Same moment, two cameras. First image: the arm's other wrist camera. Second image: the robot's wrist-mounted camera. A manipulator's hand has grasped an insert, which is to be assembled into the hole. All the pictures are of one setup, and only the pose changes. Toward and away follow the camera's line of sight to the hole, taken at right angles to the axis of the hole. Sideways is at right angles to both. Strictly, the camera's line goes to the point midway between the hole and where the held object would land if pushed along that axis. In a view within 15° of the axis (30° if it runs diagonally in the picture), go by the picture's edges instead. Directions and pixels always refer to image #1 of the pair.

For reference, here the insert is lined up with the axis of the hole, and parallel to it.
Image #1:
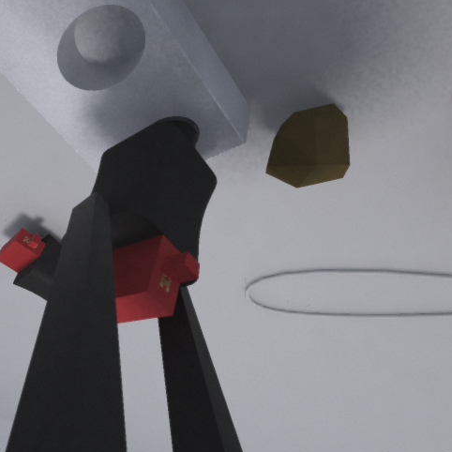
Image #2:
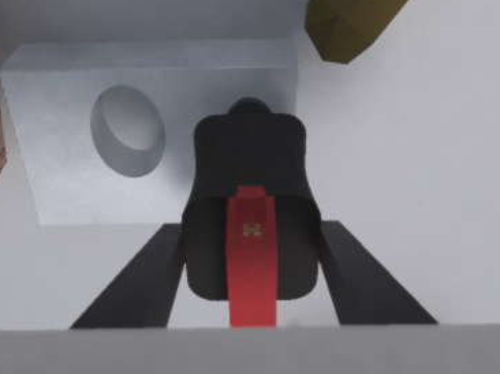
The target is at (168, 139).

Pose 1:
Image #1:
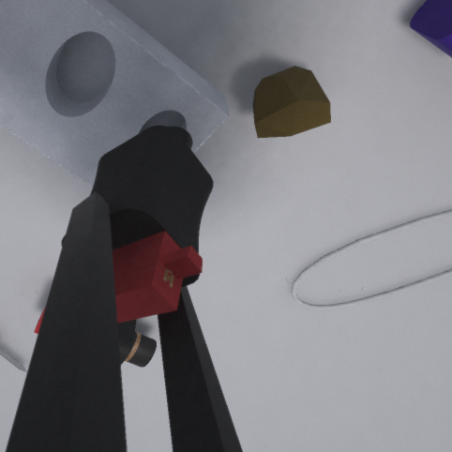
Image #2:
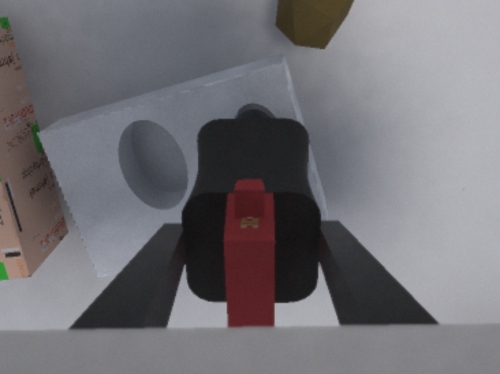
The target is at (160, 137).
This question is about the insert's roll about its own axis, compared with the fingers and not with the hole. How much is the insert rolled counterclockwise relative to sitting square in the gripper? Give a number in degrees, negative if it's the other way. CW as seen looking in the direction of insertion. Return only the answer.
0

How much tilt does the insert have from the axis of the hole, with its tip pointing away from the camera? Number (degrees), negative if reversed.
-10

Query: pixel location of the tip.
(163, 147)

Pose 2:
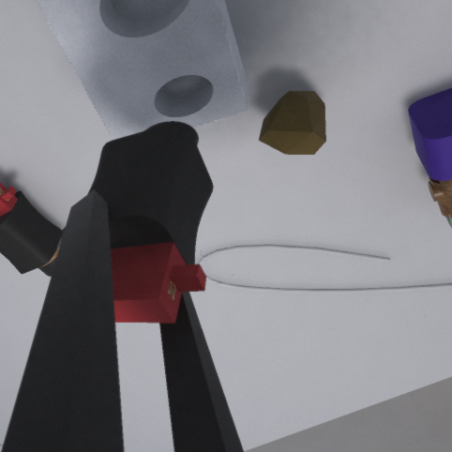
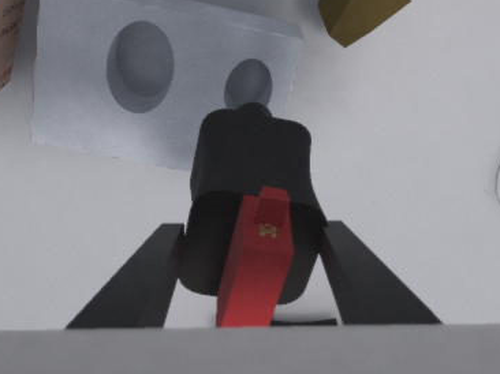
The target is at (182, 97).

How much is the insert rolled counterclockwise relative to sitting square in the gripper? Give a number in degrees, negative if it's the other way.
-13

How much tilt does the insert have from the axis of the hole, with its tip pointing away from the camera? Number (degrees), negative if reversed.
-5

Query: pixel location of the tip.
(167, 140)

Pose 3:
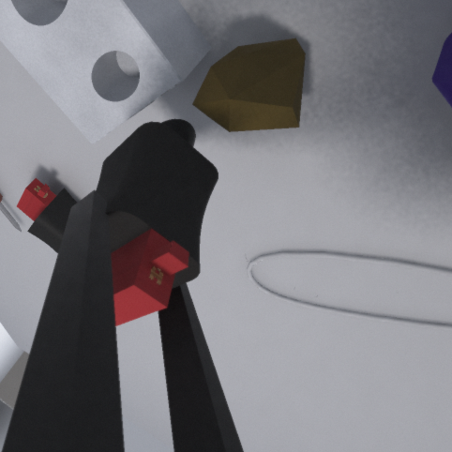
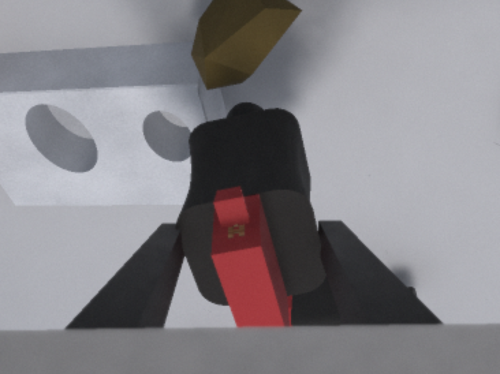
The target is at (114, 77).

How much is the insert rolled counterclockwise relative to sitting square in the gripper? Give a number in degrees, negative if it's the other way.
+12

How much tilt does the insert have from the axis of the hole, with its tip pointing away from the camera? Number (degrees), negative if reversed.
+12

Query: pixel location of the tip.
(168, 141)

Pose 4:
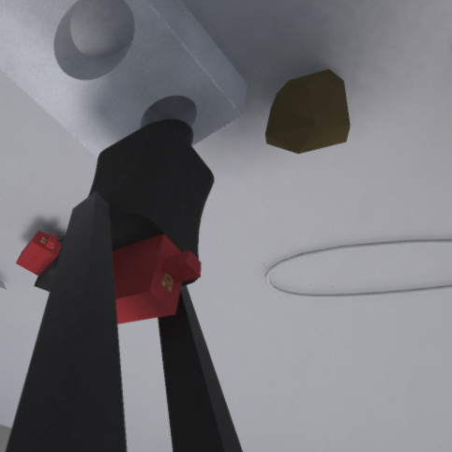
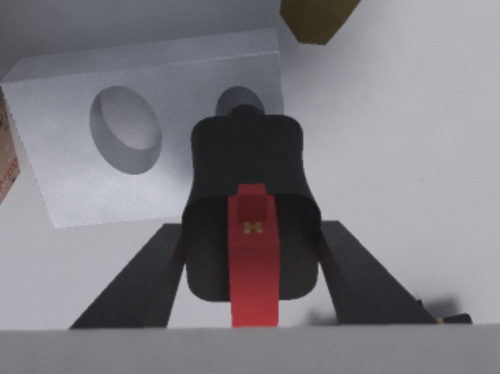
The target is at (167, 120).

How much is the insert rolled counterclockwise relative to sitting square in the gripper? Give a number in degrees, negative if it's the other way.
0

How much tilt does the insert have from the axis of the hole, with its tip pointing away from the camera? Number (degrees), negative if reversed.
-1

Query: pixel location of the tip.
(163, 139)

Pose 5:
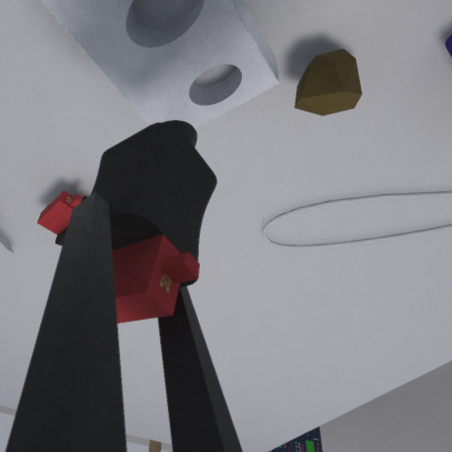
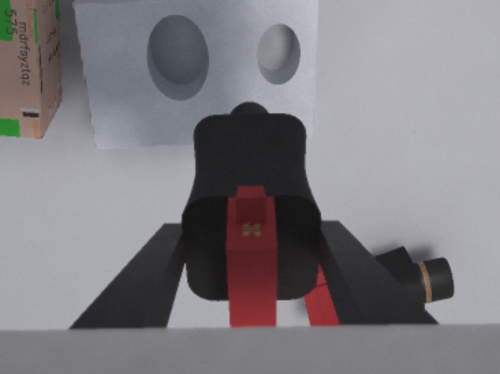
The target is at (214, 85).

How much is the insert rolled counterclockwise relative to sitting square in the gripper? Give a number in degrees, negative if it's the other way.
0

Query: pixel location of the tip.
(167, 141)
